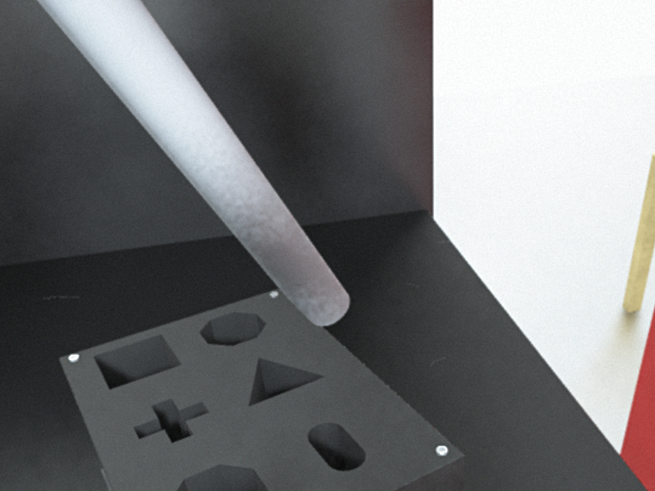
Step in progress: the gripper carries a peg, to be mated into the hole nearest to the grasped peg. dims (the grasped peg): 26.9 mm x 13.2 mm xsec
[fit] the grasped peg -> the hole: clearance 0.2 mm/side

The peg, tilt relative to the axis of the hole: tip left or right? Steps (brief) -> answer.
Tip at (316, 295)
50 mm back along its center line: (216, 166)
If it were straight, that would be at (293, 113)
The difference has a component of 80.2 px left
At about 4.28 px/mm, that's 80.2 / 4.28 = 18.7 mm
Its top leans asin(18.7 / 50) = 22° that way, so its tip points right
Final answer: Right
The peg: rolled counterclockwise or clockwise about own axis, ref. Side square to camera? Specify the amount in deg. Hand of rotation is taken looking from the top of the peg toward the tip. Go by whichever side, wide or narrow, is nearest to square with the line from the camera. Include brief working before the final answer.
Across its tip, its midline runs from (299, 310) to (332, 279)
Square to the camera, that would run from (298, 308) to (334, 281)
So it's rolled about 6° counterclockwise
Final answer: Counterclockwise, 6°
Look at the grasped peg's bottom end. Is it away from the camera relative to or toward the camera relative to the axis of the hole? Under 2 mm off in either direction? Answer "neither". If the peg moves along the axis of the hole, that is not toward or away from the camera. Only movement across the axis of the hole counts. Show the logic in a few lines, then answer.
Tip at (316, 295), hole at (336, 445)
Gap along the axis ≈ 58.2 mm
Pushed straight in, it lands at (334, 444)
Its miss has a component of 1.7 px away from the camera
Scale that way ≈ 1.93 px/mm
Offset = 1.7 / 1.93 = 0.9 mm
Final answer: neither
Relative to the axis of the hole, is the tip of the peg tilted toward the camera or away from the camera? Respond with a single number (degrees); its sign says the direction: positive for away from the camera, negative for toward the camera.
20
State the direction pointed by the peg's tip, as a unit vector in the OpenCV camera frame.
[0.36, 0.47, 0.81]
